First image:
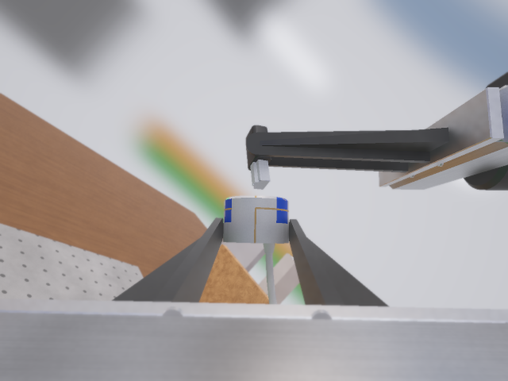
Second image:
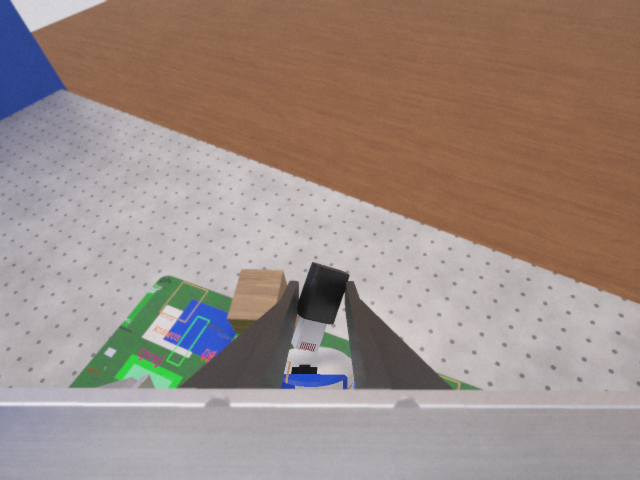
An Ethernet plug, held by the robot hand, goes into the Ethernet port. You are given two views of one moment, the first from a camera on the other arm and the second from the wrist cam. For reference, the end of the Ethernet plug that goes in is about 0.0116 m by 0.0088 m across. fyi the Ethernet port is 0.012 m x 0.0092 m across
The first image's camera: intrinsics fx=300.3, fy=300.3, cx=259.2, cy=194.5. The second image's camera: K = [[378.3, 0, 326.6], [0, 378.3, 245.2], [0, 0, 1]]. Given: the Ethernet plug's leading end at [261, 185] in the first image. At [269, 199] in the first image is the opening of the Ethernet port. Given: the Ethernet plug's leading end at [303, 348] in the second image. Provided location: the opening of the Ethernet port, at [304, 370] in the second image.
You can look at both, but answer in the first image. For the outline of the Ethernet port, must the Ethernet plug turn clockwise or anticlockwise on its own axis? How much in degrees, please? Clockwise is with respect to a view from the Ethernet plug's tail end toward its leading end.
clockwise, 22°
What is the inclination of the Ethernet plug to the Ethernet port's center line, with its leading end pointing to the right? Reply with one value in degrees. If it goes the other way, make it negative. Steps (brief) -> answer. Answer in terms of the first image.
Leading end at [261, 185]
10 mm back along its center line: [260, 171]
If it were straight, that would be at [262, 169]
The difference has a component of 1.9 px to the left
At about 1.58 px/mm, that's 1.9 / 1.58 = 1.2 mm
Its tail end leans asin(1.2 / 10) = 7° that way, so its leading end points to the right
=> 7
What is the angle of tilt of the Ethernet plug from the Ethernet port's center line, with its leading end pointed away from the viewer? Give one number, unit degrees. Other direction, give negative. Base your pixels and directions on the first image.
-19
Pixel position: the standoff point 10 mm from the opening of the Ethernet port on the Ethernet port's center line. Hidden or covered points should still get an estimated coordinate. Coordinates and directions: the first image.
[270, 183]
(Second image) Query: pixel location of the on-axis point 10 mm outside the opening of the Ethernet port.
[304, 350]
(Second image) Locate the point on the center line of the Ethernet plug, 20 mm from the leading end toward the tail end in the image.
[317, 308]
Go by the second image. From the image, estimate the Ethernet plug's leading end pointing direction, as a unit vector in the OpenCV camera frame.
[-0.32, 0.95, 0.03]
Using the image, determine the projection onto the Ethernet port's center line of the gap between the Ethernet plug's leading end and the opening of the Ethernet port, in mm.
8.7 mm
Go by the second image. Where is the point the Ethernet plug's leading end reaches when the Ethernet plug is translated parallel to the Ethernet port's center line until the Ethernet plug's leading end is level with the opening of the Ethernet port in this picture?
[304, 365]
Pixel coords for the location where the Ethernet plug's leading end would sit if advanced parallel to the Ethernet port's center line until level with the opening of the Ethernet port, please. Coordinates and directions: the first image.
[261, 198]
